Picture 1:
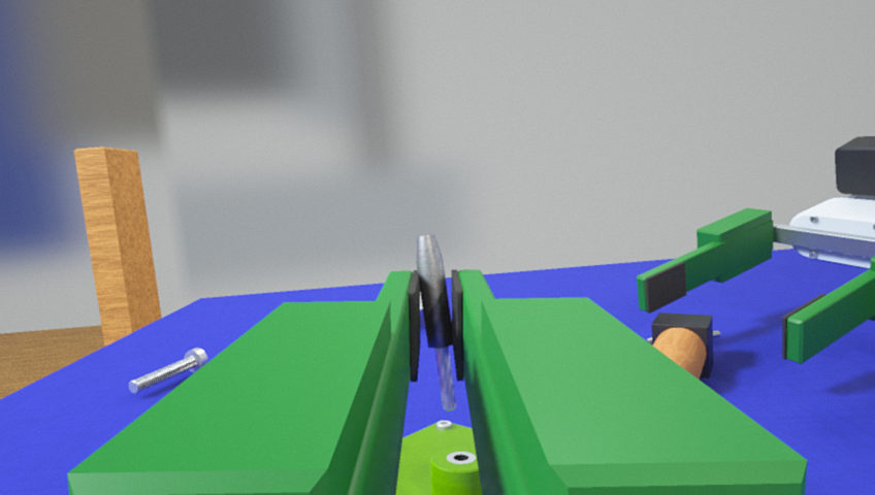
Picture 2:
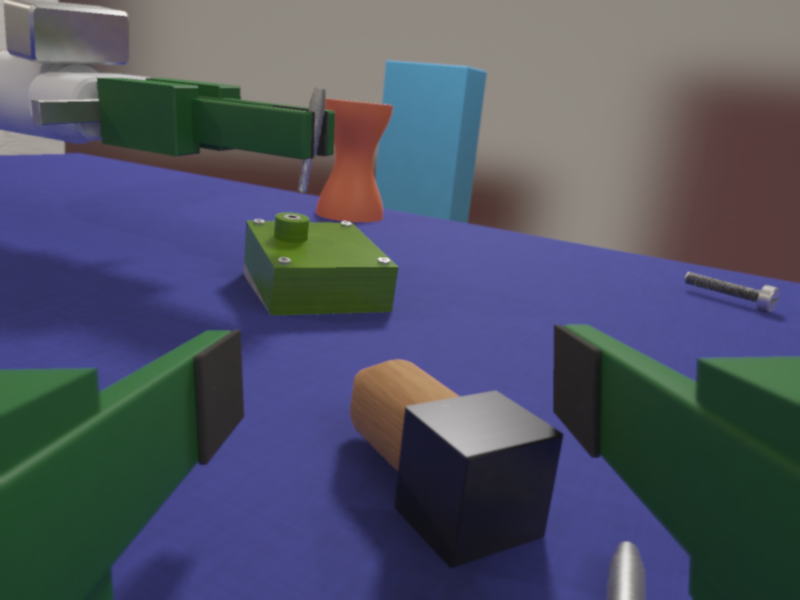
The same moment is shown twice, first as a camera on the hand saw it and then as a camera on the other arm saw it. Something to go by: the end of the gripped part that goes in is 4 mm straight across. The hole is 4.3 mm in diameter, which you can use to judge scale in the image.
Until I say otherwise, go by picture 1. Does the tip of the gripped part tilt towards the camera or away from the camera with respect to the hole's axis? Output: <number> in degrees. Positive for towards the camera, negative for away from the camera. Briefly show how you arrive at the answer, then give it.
Tip at [450, 409]
30 mm back along its center line: [435, 302]
If it were straight, that would be at [448, 301]
The difference has a component of 0.4 px away from the camera
At about 0.51 px/mm, that's 0.4 / 0.51 = 0.8 mm
Its tail end leans asin(0.8 / 30) = 2° that way, so its tip points towards the camera
Answer: +2

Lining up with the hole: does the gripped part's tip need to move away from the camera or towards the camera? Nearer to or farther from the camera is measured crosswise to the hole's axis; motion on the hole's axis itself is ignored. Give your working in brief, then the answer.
Picture 1: tip at [450, 409], hole at [461, 457]
Picture 2: tip at [302, 191], hole at [292, 216]
Let g be the gap along the axis, d the offset away from picture 1's camera, and s the offset to the right in picture 1
s ≈ -2.7 mm
In picture 1 it looks 12.6 mm out along the axis: 0.92 g + 0.39 d = 12.6
In picture 2 it looks 3.7 mm across the axis (right is positive): 0.79 d - 0.61 s = 3.7
Solving: g = 12.6 mm, d = 2.6 mm
Answer: Towards

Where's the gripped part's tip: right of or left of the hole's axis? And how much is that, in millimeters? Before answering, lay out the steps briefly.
Tip at [450, 409], hole at [461, 457]
Gap along the axis ≈ 12.6 mm
Pushed straight in, it lands at [451, 454]
Its miss has a component of 9.9 px left
Scale that way ≈ 3.63 px/mm
Offset = 9.9 / 3.63 = 2.7 mm
Answer: Left, 2.7 mm

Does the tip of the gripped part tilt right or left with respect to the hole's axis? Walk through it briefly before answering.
Tip at [450, 409]
30 mm back along its center line: [435, 302]
If it were straight, that would be at [448, 301]
The difference has a component of 13.0 px left
At about 3.63 px/mm, that's 13.0 / 3.63 = 3.6 mm
Its tail end leans asin(3.6 / 30) = 7° that way, so its tip points right
Answer: Right
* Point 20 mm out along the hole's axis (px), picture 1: [459, 385]
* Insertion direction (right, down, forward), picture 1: [0.02, 1.00, 0.04]
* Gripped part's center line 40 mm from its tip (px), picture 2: [317, 107]
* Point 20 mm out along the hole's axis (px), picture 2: [295, 176]
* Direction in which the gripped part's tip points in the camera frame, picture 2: [-0.21, 0.94, 0.28]
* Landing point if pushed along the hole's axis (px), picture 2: [299, 217]

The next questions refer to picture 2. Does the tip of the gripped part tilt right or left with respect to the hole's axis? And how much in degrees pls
Left, 5°

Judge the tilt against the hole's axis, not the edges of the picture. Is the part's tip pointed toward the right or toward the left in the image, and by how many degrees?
Toward the left, 5°

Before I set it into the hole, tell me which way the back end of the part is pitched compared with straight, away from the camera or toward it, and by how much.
Away from the camera by 5°

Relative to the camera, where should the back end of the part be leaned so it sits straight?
Toward the camera
